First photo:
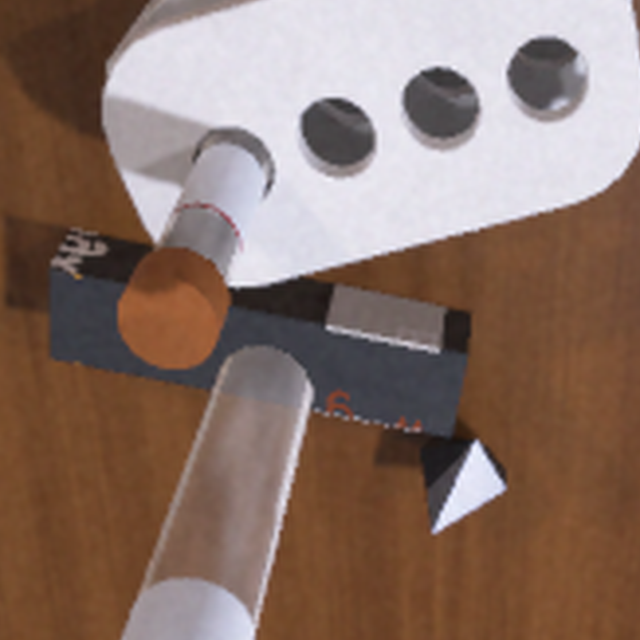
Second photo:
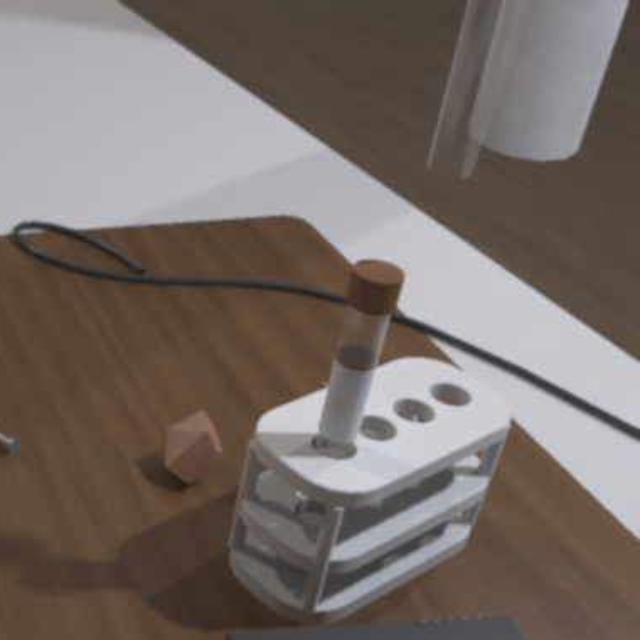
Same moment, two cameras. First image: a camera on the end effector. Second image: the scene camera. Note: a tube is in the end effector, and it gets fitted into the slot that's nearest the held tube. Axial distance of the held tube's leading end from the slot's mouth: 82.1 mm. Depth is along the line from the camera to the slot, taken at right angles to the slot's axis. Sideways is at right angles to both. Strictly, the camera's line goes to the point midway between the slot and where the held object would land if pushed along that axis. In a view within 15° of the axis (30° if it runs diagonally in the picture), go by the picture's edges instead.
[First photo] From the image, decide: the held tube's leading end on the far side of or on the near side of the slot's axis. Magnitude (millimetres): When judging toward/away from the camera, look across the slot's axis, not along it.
0.5 mm to the far side
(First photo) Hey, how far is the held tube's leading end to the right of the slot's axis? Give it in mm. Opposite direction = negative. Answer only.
+0.4
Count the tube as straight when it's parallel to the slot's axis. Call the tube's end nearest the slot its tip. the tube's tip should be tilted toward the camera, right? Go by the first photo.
yes
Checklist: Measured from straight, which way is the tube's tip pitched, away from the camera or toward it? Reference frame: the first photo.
The tip is pitched 2° away from the camera.
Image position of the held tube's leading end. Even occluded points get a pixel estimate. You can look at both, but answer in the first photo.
[265, 386]
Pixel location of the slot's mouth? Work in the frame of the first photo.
[335, 139]
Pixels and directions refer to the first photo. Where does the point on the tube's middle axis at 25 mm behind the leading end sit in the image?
[234, 490]
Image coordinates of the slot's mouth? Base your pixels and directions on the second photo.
[375, 427]
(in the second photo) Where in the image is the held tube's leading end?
[449, 170]
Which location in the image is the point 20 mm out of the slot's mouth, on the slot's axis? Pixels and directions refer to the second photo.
[390, 371]
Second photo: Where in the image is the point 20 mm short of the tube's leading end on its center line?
[469, 93]
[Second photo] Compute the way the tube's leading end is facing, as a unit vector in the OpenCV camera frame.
[-0.08, 0.84, 0.53]
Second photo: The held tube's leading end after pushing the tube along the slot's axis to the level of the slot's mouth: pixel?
[376, 428]
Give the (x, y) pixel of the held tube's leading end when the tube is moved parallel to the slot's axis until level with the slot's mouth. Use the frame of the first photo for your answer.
[337, 143]
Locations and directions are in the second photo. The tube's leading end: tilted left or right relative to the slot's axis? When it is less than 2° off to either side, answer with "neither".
neither
